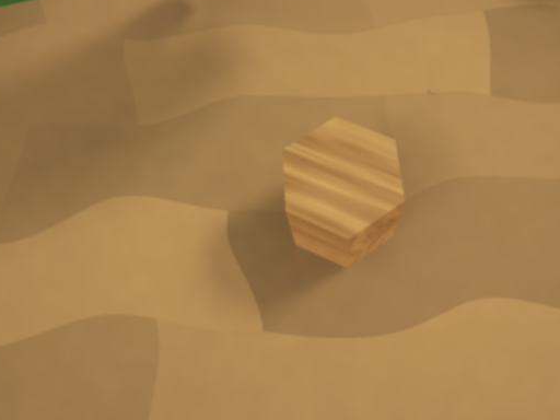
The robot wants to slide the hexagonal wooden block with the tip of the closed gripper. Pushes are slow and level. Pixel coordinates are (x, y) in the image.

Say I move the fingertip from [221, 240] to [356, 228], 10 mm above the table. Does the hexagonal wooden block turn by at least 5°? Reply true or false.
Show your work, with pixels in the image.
In the image, it goes mostly right.
The center of mass is at [341, 195]. Projected to the push's height, it's at [341, 204].
The push's line passes below the center of mass.
Pushing right, below the center of mass, turns it counterclockwise.
Answer: true
